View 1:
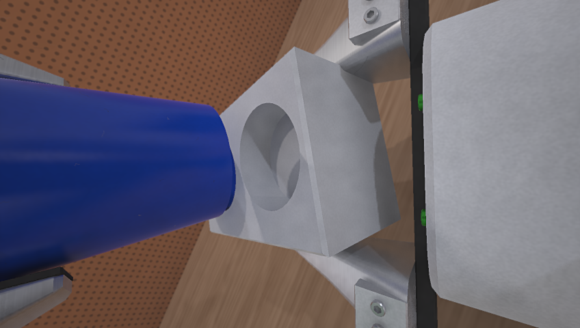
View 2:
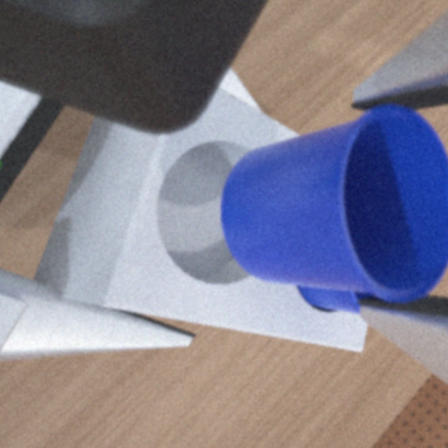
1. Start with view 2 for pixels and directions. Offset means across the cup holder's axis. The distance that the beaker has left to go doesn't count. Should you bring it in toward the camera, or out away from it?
In toward the camera

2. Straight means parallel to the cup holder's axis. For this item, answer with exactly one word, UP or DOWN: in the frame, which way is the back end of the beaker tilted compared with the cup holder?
UP

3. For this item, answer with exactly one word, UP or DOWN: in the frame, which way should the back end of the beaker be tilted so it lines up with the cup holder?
DOWN
